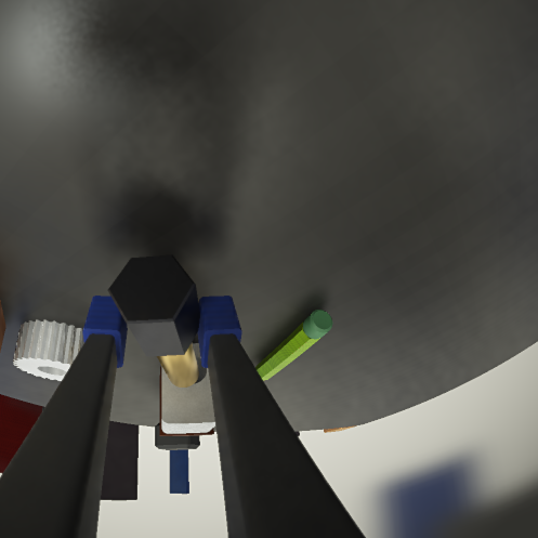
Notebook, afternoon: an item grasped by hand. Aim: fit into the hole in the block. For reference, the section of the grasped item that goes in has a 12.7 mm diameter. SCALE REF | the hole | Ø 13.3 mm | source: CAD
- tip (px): (183, 373)
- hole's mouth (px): (191, 369)
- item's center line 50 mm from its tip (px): (166, 329)
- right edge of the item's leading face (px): (198, 375)
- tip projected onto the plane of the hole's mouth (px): (183, 374)
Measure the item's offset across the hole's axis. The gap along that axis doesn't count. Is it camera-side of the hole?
Yes.
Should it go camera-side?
No.
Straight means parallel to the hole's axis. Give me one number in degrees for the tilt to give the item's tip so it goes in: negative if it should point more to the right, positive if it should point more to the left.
+8°
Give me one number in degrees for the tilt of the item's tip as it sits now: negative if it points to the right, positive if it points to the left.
-8°
